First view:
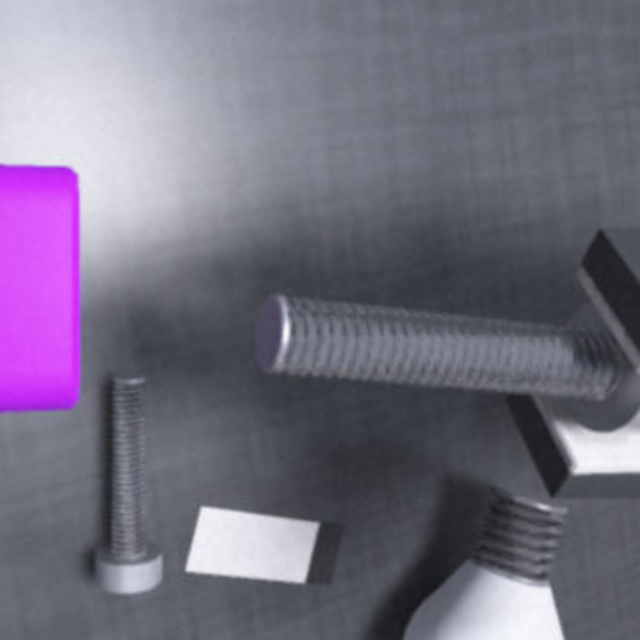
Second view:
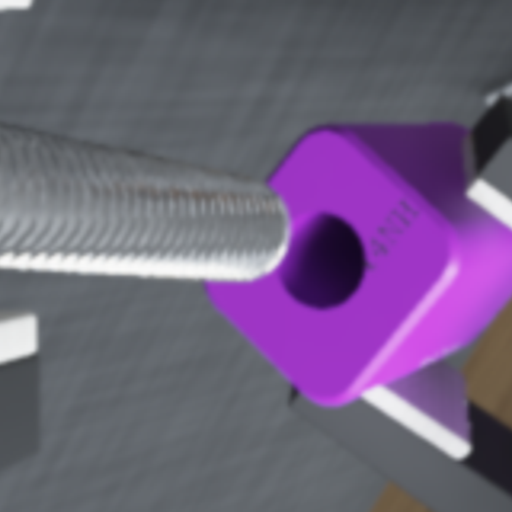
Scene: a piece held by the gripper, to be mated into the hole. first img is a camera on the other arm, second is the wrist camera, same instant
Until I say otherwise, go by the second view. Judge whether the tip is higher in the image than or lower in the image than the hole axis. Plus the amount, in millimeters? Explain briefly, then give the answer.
Tip at (243, 229), hole at (320, 260)
Gap along the axis ≈ 23.3 mm
Pushed straight in, it lands at (344, 213)
Its miss has a component of 41.6 px up in the image
Scale that way ≈ 9.14 px/mm
Offset = 41.6 / 9.14 = 4.6 mm
Answer: higher, 4.6 mm
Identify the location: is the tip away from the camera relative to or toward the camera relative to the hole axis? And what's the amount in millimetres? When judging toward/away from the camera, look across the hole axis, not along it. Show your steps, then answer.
The second view: tip at (243, 229), hole at (320, 260)
The first view: tip at (268, 333), hole at (74, 286)
Let g be the gap along the axis, d the offset away from the second view's camera, and s the offset downward in the second view
s ≈ -4.6 mm
In the second view it looks 6.3 mm out along the axis: 0.42 g + 0.9 d + 0.03 s = 6.3
In the first view it looks 23.3 mm out along the axis: 1.0 g - 0.02 d + 0.03 s = 23.3
Solving: g = 23.4 mm, d = -3.7 mm
Answer: toward, 3.7 mm
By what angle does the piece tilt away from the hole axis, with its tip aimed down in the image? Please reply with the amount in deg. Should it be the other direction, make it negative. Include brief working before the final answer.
Tip at (243, 229)
30 mm back along its center line: (56, 202)
If it were straight, that would be at (51, 261)
The difference has a component of 56.4 px up in the image
At about 13.56 px/mm, that's 56.4 / 13.56 = 4.2 mm
Its back end leans asin(4.2 / 30) = 8° that way, so its tip points down in the image
Answer: +8
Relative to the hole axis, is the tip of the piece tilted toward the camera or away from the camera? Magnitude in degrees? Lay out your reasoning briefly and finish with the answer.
If it were straight, the piece would be seen about 28° from end-on
It's seen about 27° from end-on
Its back end leans 28 - 27 = 1° toward the camera, so its tip points away from the camera
Answer: away, 1°
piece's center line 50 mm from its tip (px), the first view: (595, 364)
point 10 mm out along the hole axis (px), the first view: (161, 286)
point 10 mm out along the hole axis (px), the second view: (279, 270)
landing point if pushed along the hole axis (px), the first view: (74, 336)
